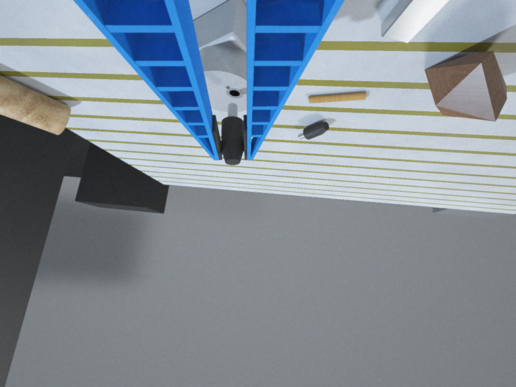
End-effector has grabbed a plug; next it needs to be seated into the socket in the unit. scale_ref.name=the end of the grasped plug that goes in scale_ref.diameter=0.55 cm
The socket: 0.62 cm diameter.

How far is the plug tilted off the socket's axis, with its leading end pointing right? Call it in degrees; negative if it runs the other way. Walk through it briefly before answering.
Leading end at (232, 104)
30 mm back along its center line: (232, 154)
If it were straight, that would be at (225, 156)
The difference has a component of 7.1 px right
At about 1.93 px/mm, that's 7.1 / 1.93 = 3.7 mm
Its tail end leans asin(3.7 / 30) = 7° that way, so its leading end points left
Answer: -7
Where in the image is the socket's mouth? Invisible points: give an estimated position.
(234, 93)
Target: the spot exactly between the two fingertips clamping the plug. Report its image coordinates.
(233, 153)
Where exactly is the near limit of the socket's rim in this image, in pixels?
(235, 90)
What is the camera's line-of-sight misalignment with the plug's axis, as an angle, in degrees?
55
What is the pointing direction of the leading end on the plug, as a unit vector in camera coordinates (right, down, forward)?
[-0.03, -0.96, 0.28]
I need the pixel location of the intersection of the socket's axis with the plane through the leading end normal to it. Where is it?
(232, 104)
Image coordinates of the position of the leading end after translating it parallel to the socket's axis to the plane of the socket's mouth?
(234, 93)
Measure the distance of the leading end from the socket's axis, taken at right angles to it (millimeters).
0.2
